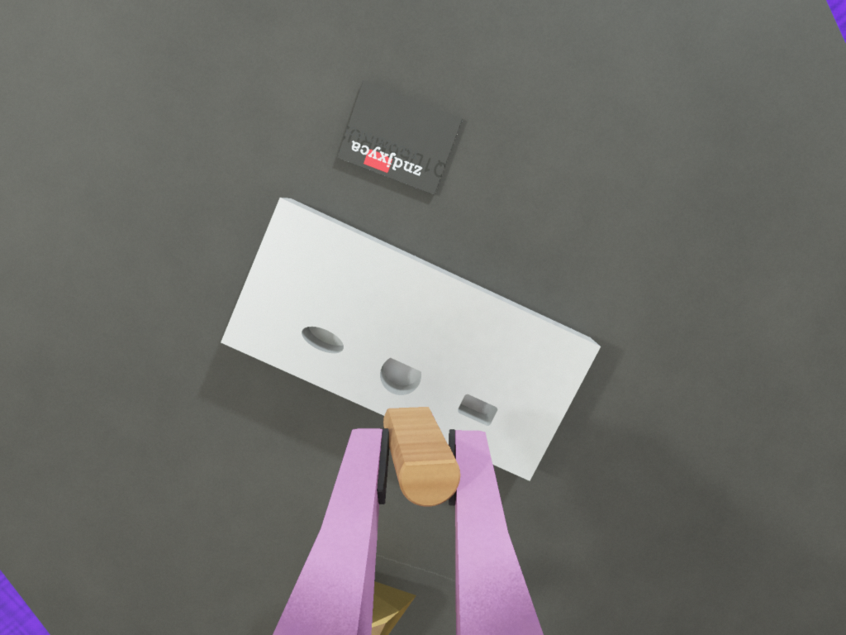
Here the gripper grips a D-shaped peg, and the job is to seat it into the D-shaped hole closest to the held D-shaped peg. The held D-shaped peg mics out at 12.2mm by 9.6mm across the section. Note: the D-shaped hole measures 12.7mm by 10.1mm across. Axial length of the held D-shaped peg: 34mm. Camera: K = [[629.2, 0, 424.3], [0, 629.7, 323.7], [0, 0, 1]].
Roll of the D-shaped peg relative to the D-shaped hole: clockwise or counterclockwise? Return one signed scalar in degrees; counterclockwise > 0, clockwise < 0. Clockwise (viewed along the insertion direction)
+24

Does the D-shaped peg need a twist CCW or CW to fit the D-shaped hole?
It needs a 24° twist CW.

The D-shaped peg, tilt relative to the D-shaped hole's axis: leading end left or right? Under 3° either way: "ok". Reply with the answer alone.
left

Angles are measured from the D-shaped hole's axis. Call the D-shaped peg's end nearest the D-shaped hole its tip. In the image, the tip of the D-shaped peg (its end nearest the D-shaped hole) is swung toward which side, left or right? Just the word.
left

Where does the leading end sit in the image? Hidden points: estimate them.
(407, 420)

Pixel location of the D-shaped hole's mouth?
(400, 375)

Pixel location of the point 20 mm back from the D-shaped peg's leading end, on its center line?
(419, 451)

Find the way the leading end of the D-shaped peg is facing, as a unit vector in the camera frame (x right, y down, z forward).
[-0.15, -0.19, 0.97]

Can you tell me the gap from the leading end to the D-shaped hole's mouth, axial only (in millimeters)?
38.5

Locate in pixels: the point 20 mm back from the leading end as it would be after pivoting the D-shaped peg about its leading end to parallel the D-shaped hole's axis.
(403, 451)

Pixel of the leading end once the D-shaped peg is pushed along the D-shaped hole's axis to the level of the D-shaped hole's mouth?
(414, 378)
